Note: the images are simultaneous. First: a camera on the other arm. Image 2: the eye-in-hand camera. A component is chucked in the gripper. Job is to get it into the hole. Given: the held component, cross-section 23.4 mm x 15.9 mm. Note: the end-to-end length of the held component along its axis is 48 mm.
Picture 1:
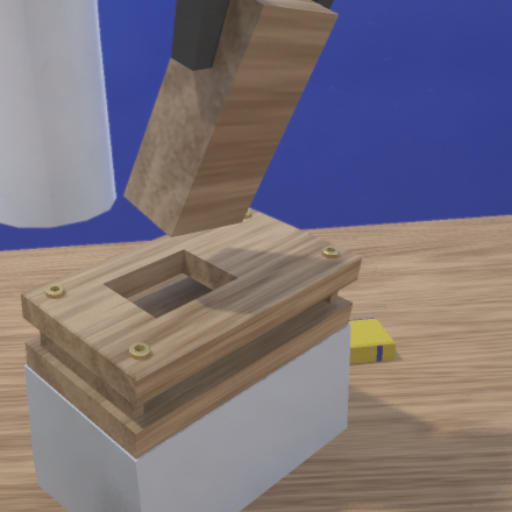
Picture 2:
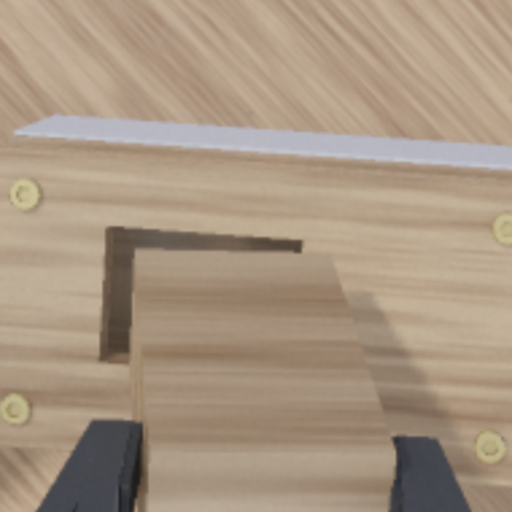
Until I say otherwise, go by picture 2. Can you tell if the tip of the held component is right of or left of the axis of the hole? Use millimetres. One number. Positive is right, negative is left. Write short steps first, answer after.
Tip at x=229, y=312, hole at x=200, y=301
Gap along the axis ≈ 15.7 mm
Pushed straight in, it lands at x=239, y=290
Its miss has a component of 39.9 px right
Scale that way ≈ 7.72 px/mm
Offset = 39.9 / 7.72 = 5.2 mm
Answer: 5.2
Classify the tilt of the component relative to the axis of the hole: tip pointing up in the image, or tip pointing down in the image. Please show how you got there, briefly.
Tip at x=229, y=312
30 mm back along its center line: x=251, y=434
If it were straight, that would be at x=204, y=364
The difference has a component of 71.7 px down in the image
At about 9.39 px/mm, that's 71.7 / 9.39 = 7.6 mm
Its tail end leans asin(7.6 / 30) = 15° that way, so its tip points up in the image
Answer: Up
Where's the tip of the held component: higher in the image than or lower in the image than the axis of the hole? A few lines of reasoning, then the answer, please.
Tip at x=229, y=312, hole at x=200, y=301
Gap along the axis ≈ 15.7 mm
Pushed straight in, it lands at x=239, y=290
Its miss has a component of 12.2 px up in the image
Scale that way ≈ 7.64 px/mm
Offset = 12.2 / 7.64 = 1.6 mm
Answer: Higher
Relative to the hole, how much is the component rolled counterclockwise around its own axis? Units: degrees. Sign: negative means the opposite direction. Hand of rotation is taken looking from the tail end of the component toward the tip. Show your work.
Across its tip, its midline runs from x=132, y=310 to x=325, y=313
Matched to the hole, that would run from x=132, y=310 to x=325, y=314
So it's rolled about 0°
Answer: 0
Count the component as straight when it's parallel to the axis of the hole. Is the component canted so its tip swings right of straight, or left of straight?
Left
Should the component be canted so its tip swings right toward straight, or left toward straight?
Right
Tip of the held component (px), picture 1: x=184, y=209
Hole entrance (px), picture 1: x=171, y=281
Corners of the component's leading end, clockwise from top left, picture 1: x=123, y=195, x=195, y=185, x=242, y=222, x=170, y=237
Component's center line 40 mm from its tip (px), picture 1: x=255, y=34
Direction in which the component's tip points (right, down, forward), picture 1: [-0.31, 0.78, 0.55]
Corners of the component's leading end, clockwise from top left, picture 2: x=134, y=249, x=330, y=253, x=320, y=372, x=129, y=370
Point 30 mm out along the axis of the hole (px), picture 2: x=172, y=348
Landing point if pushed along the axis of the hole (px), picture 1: x=181, y=270
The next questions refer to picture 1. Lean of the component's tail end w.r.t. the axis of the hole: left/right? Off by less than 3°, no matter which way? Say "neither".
Right
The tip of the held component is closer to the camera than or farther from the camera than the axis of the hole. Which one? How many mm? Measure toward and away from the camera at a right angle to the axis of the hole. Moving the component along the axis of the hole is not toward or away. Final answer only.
Farther, 4.9 mm
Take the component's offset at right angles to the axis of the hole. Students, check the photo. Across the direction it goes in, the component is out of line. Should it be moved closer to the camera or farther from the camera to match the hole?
Closer
